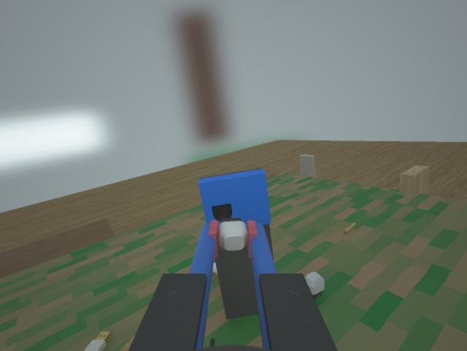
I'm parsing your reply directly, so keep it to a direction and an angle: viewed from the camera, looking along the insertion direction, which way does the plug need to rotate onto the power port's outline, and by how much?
counterclockwise 8°
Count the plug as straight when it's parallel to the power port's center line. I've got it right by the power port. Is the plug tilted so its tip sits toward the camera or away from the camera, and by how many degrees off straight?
Tip toward the camera, 6°
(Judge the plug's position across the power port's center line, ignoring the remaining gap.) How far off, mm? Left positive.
-6.9 mm
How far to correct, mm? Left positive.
6.9 mm
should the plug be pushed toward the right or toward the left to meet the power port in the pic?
toward the left
